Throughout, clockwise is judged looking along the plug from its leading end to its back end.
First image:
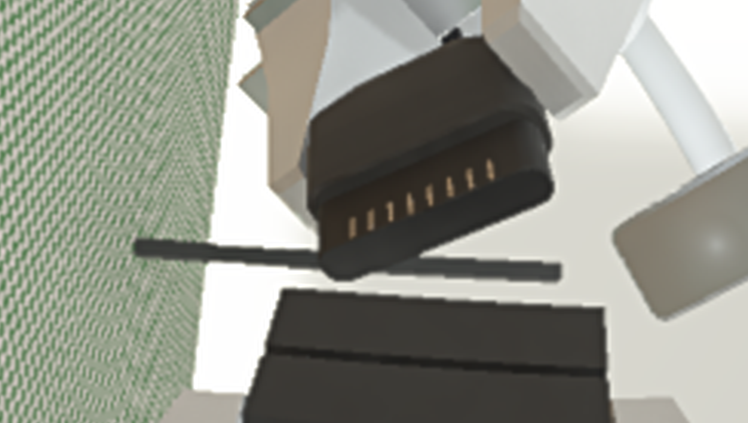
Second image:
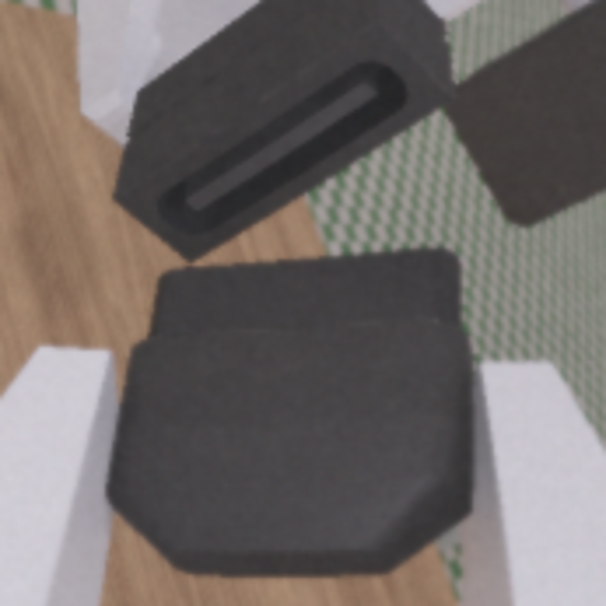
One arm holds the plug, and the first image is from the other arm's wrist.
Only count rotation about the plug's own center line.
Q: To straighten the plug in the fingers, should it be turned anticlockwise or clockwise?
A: anticlockwise
